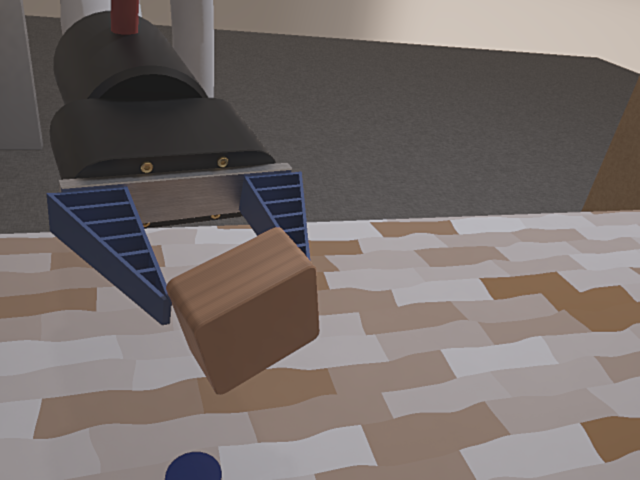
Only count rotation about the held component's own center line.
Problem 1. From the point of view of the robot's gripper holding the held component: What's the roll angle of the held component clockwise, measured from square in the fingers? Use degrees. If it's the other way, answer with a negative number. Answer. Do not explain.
17.7
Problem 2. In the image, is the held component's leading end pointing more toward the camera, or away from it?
Toward
